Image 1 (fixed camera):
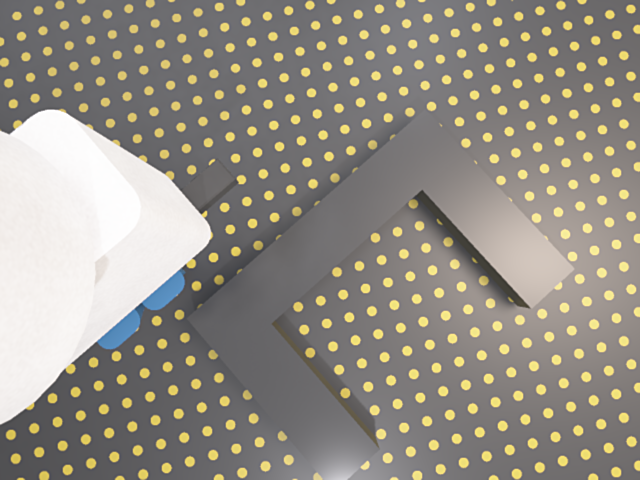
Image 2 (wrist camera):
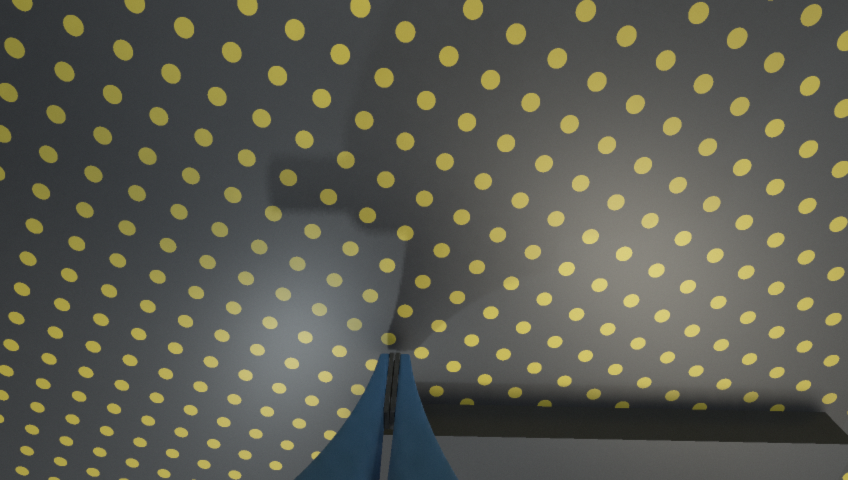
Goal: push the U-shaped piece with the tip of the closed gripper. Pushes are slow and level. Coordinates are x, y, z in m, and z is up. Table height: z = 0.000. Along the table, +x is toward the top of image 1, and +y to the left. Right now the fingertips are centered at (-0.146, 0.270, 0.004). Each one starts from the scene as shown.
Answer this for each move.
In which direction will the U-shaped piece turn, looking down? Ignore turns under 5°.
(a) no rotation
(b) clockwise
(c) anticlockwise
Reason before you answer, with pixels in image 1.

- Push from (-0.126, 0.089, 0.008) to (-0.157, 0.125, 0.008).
Center of mass: (362, 274)
Path: (584, 227) to (505, 300)
Looking along the push, its line passes 0.049 m left of the center of mass.
Pushing on the left turns it clockwise.
Answer: b

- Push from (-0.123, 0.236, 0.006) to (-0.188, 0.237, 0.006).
Center of mass: (362, 274)
Path: (250, 222) to (245, 371)
Looking along the push, its line passes 0.050 m right of the center of mass.
Pushing on the right turns it counterclockwise.
Answer: c

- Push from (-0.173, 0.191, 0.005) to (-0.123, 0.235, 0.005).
Center of mass: (362, 274)
Path: (352, 336) to (252, 221)
Looking along the push, its line passes 0.021 m left of the center of mass.
Pushing on the left turns it clockwise.
Answer: b

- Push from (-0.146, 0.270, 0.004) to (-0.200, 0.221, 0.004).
Center of mass: (362, 274)
Path: (175, 273) to (282, 399)
Looking along the push, its line passes 0.062 m right of the center of mass.
Pushing on the right turns it counterclockwise.
Answer: c

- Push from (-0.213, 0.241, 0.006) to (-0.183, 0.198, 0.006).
Center of mass: (362, 274)
Path: (235, 433) to (337, 359)
Looking along the push, its line passes 0.023 m right of the center of mass.
Pushing on the right turns it counterclockwise.
Answer: c
